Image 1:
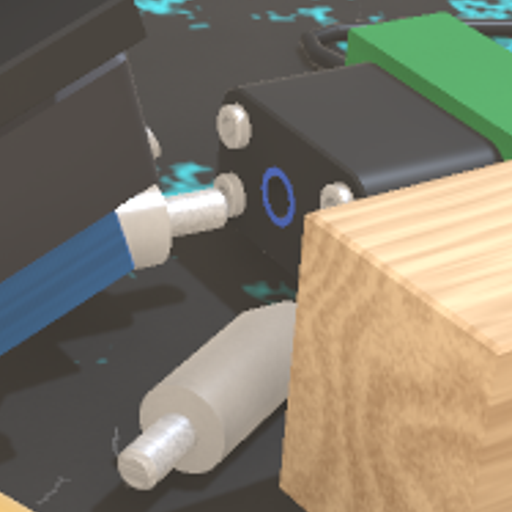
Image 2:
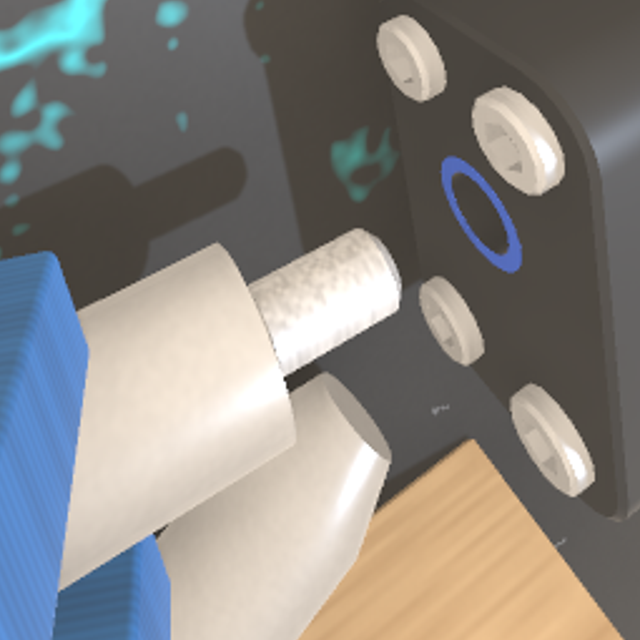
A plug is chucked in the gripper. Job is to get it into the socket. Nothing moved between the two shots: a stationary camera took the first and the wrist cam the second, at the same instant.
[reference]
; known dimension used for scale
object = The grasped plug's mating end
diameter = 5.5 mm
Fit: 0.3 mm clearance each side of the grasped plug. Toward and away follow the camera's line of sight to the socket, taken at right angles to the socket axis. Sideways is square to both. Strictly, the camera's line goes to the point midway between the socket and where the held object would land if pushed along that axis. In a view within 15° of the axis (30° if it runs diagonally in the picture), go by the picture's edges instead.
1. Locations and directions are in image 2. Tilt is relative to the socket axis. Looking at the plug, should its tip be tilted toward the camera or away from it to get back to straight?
toward
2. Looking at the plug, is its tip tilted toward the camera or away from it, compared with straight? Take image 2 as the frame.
away
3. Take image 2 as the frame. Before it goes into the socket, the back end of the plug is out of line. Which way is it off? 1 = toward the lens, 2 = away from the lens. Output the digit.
1
